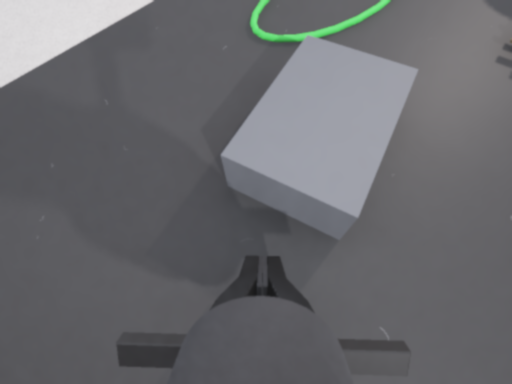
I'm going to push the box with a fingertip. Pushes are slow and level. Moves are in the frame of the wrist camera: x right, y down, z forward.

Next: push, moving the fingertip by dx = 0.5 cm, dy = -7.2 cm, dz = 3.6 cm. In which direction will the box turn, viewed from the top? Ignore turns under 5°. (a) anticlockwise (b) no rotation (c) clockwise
c
